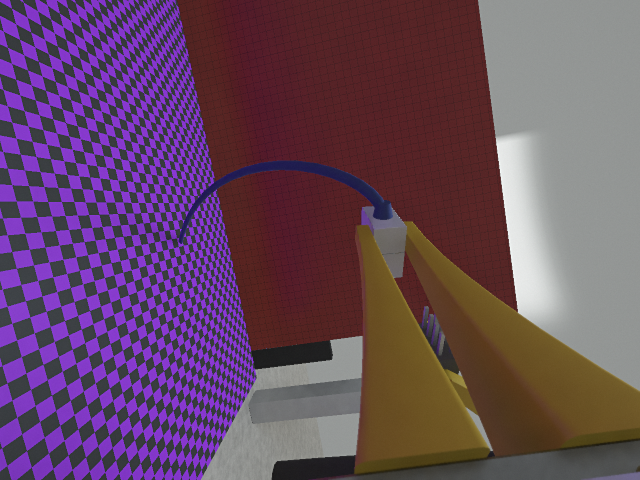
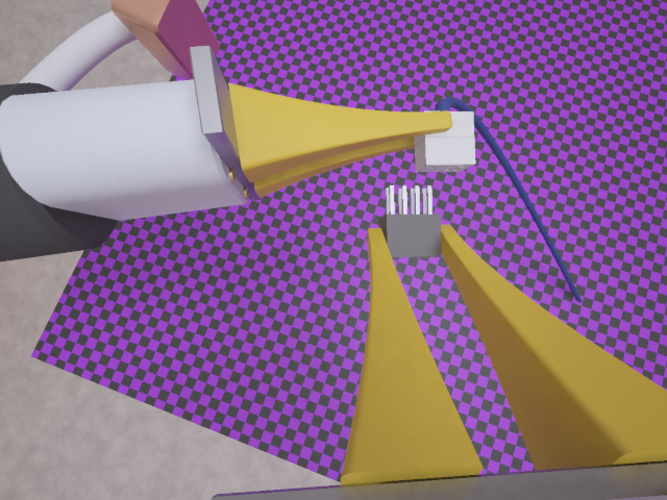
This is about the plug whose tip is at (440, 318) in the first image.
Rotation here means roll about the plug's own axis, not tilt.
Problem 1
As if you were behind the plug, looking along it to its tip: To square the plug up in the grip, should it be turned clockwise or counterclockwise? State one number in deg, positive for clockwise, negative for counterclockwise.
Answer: -5.4
